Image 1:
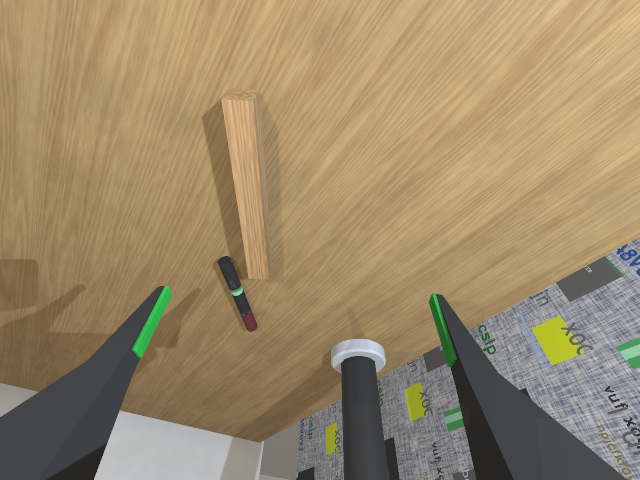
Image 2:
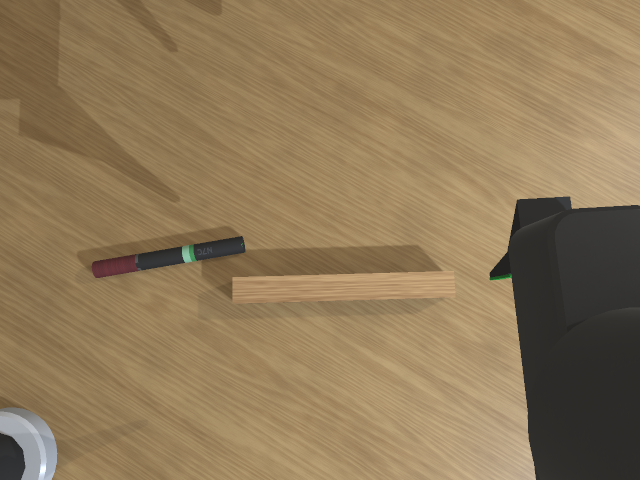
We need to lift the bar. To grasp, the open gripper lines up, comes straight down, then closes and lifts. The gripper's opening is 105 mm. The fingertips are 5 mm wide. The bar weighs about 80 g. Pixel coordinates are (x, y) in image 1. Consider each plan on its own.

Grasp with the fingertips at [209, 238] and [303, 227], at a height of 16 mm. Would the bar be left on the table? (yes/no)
no

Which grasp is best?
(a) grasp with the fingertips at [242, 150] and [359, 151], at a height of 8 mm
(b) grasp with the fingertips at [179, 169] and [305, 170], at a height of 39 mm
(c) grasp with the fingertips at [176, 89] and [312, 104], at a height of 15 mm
(c)

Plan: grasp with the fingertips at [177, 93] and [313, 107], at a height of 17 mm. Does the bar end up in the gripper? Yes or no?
Yes
